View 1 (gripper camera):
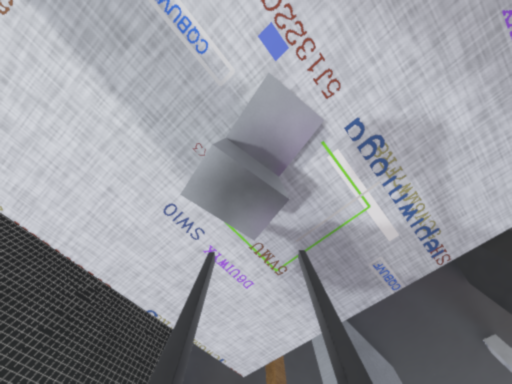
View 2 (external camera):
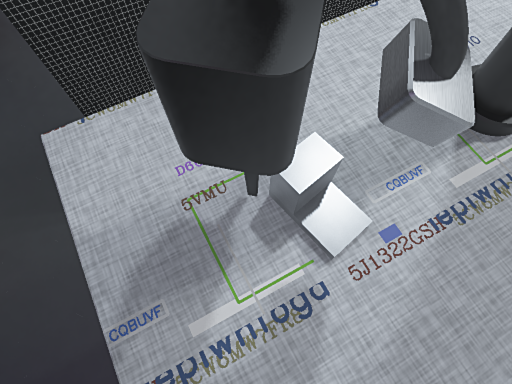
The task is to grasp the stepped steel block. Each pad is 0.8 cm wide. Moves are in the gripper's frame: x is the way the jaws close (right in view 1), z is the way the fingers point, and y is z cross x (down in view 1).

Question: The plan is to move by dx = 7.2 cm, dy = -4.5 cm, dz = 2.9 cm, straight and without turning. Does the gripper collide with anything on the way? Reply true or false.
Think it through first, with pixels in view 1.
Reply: Path of the gripper's tip: (256, 254) to (357, 173)
Height above the table: 6.3 cm to 3.3 cm
After 2.4 cm, a finger hits the stepped steel block at (241, 261).
Answer: true
